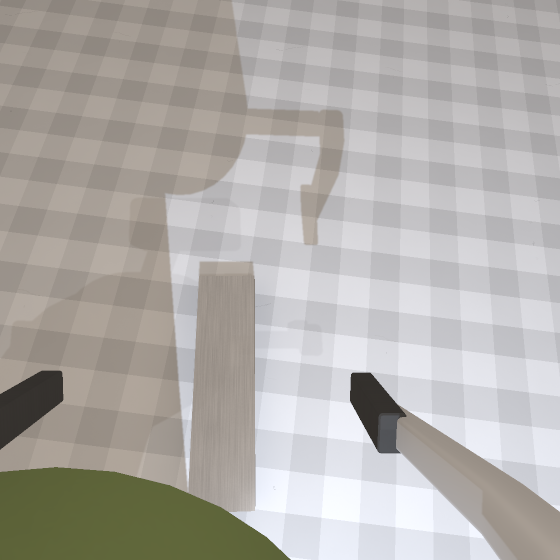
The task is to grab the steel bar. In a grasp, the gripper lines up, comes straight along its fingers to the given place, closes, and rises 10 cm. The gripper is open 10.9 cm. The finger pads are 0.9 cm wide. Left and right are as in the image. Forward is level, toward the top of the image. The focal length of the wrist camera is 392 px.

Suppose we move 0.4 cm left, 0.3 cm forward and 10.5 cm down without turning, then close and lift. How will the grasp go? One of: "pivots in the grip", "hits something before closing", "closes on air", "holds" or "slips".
holds
